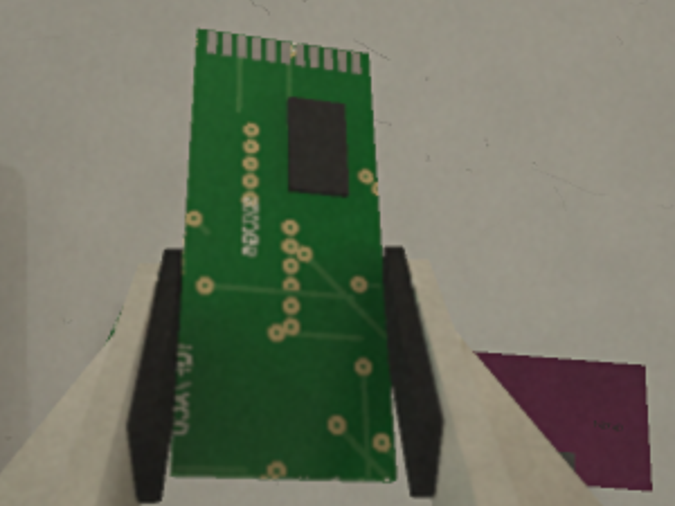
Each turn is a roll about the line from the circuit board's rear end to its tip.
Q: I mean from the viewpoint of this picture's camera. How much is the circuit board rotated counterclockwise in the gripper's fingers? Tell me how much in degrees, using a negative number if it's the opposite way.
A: -13
